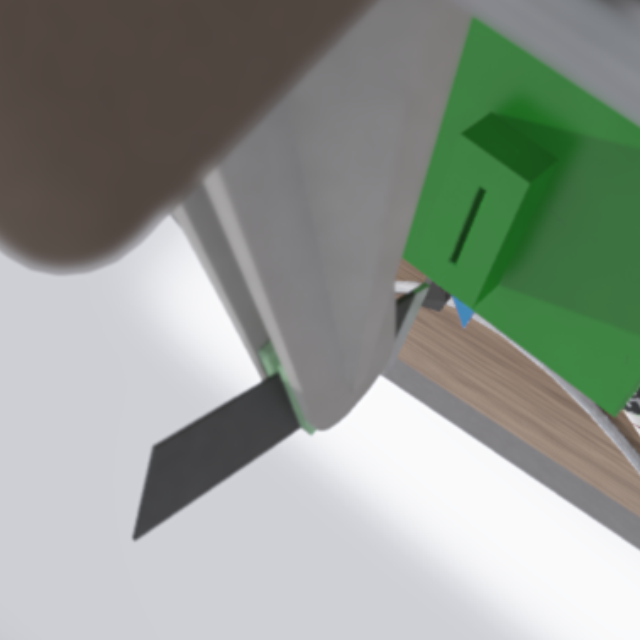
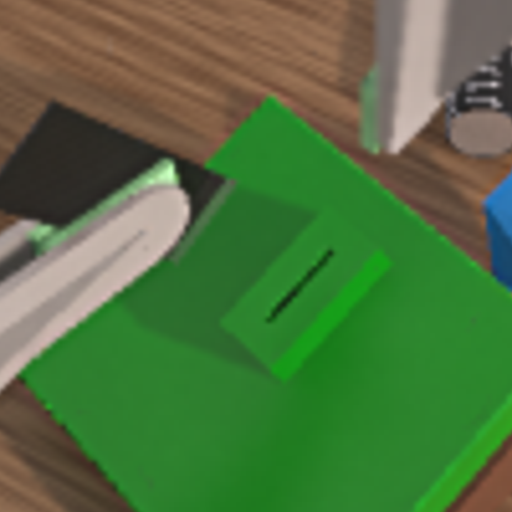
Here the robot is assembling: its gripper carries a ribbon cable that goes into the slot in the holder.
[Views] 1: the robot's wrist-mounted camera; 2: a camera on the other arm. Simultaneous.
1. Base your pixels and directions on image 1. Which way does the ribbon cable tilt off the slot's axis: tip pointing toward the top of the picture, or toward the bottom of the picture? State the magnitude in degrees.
Down, 6 degrees
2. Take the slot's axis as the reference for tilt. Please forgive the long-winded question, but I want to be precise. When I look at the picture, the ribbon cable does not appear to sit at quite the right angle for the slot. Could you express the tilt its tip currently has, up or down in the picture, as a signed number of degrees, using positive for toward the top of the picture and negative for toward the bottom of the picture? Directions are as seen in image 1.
-6°
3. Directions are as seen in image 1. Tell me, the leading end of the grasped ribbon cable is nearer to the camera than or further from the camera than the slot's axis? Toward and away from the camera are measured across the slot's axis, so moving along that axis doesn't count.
Nearer
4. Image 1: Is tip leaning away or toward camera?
away
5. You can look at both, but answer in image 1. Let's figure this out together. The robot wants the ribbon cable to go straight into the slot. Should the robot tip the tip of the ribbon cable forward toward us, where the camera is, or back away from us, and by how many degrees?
Forward toward us, 9 degrees.
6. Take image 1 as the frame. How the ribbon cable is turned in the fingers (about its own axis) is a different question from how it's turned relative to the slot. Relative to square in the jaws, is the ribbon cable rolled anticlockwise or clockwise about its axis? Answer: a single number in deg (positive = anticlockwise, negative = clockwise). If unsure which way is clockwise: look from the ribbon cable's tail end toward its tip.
0
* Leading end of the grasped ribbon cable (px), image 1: (407, 327)
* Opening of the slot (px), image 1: (466, 227)
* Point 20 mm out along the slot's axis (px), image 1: (404, 278)
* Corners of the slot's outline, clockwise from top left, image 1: (478, 186), (485, 191), (455, 265), (449, 261)
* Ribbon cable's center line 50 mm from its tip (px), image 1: (191, 465)
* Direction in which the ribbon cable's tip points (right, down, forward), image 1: [0.56, -0.47, 0.69]
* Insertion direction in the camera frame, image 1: [0.58, -0.60, 0.55]
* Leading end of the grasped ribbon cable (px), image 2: (205, 221)
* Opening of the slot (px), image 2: (299, 285)
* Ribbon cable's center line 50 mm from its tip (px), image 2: (48, 164)
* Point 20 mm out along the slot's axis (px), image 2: (267, 254)
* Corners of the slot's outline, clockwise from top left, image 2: (328, 248), (333, 253), (269, 322), (265, 318)
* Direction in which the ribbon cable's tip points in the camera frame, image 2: [0.36, 0.26, 0.89]
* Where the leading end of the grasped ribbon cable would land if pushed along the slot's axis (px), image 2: (261, 272)
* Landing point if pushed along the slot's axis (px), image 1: (507, 240)
